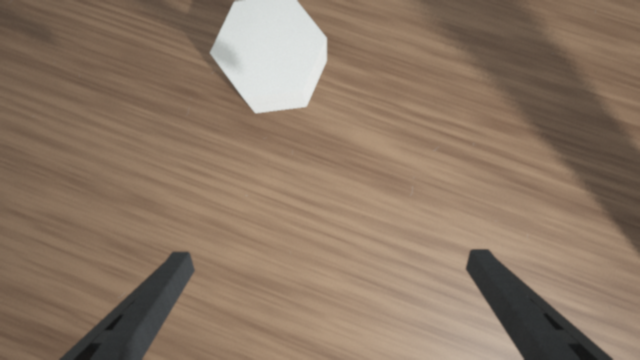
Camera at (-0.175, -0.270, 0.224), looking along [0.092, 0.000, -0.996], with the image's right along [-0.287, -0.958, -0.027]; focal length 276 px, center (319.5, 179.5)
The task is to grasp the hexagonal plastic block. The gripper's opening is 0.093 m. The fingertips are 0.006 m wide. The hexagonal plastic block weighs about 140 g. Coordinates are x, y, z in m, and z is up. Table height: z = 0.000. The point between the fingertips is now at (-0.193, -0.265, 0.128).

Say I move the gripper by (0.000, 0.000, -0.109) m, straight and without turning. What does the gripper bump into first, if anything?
Nothing
